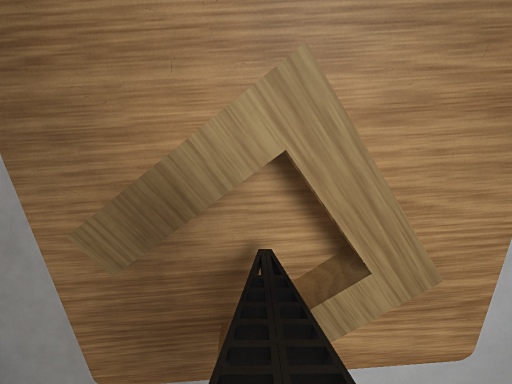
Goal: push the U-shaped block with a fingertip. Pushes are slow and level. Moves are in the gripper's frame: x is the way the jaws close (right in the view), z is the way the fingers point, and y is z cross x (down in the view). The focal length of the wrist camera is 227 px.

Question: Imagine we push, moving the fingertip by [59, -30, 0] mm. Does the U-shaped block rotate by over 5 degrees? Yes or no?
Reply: No

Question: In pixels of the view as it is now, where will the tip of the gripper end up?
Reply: [386, 204]

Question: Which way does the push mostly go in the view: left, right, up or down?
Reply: right
